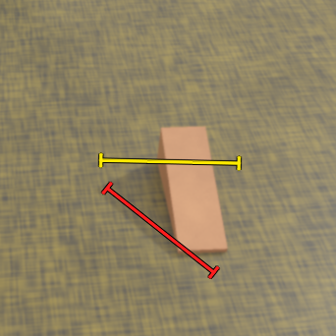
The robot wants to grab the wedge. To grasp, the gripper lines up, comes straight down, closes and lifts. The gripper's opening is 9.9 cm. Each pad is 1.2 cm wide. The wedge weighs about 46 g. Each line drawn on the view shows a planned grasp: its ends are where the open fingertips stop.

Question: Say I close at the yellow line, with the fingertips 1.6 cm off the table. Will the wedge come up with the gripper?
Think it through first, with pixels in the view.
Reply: Open fingertips: (100, 160) and (238, 163)
Way in: clear.
The fingers overlap it by 1.0 cm from their tips.
Width at the pads: 3.3 cm
Once gripped, the pads press on it about 10° from head-on.
Weight: about 46 g
Center of mass: (188, 179), 1.3 cm horizontally from the middle of where it's gripped
The pads can hold that.
Answer: Yes
